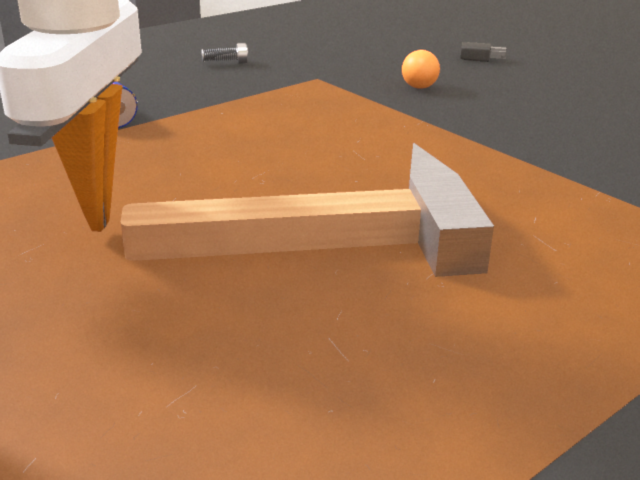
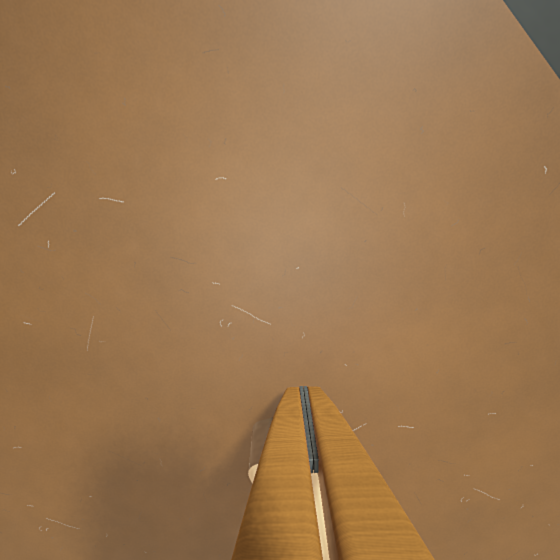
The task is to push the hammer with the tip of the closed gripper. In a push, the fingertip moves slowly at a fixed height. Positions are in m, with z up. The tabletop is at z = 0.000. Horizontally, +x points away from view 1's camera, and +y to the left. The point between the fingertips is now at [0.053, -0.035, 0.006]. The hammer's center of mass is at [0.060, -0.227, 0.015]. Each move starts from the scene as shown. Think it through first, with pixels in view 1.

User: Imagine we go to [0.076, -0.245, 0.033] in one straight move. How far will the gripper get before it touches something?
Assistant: Path of the gripper's tip: [100, 227] to [455, 173]
Height above the table: 0.006 m to 0.033 m
After 0.013 m, a finger hits the hammer at [124, 207].
Answer: About 0.013 m

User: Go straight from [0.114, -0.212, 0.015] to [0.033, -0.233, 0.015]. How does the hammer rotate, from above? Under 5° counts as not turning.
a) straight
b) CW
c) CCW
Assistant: Center of mass: [425, 212]
Path: [394, 174] to [442, 235]
Looking along the push, its line passes 0.001 m right of the center of mass.
The fingertip meets that side 67° from head-on, so it slides along it, and the force ends up right of the center of mass.
That turns it counterclockwise.
Answer: c

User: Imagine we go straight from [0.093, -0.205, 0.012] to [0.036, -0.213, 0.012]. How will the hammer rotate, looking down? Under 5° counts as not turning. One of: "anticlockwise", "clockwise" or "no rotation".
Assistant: Center of mass: [425, 212]
Path: [384, 192] to [406, 237]
Looking along the push, its line passes 0.017 m right of the center of mass.
Pushing on the right turns it counterclockwise.
Answer: anticlockwise

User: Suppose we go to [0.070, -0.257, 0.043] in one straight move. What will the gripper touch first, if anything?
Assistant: Path of the gripper's tip: [100, 227] to [478, 163]
Height above the table: 0.006 m to 0.043 m
After 0.013 m, a finger hits the hammer at [124, 207].
Answer: The hammer

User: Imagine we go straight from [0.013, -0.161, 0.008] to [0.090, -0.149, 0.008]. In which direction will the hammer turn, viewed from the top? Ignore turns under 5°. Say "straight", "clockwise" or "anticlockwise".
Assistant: Center of mass: [425, 212]
Path: [313, 262] to [296, 198]
Looking along the push, its line passes 0.073 m left of the center of mass.
Pushing on the left turns it clockwise.
Answer: clockwise
